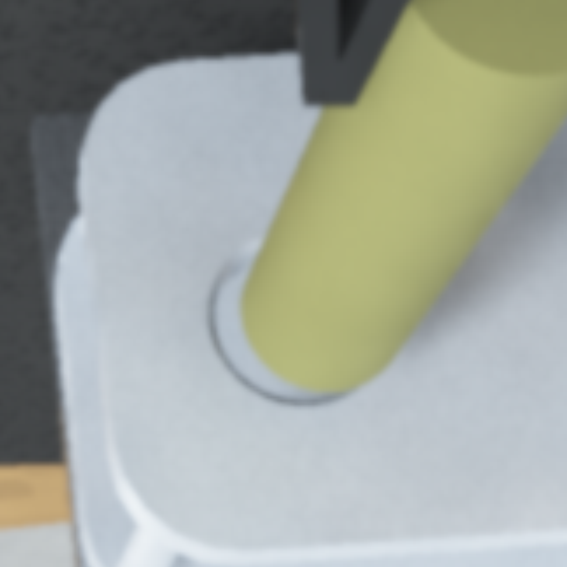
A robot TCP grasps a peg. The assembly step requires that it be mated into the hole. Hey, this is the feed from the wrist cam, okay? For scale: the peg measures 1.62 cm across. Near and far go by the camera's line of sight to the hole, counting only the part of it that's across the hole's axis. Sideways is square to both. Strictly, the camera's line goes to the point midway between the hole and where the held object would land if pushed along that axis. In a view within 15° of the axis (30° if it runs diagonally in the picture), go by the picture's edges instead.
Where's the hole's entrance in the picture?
[299, 317]

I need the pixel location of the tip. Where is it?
[322, 312]

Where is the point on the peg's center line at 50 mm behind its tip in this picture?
[427, 129]

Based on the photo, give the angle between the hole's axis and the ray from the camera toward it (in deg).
20.6 deg

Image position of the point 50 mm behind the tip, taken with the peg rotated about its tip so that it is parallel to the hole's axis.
[434, 113]

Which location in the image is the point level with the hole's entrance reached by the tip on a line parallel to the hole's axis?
[311, 333]

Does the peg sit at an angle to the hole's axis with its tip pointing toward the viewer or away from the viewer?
away

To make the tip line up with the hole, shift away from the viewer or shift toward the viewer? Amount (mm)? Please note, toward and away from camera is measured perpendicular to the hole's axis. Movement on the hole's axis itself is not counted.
away, 0.8 mm
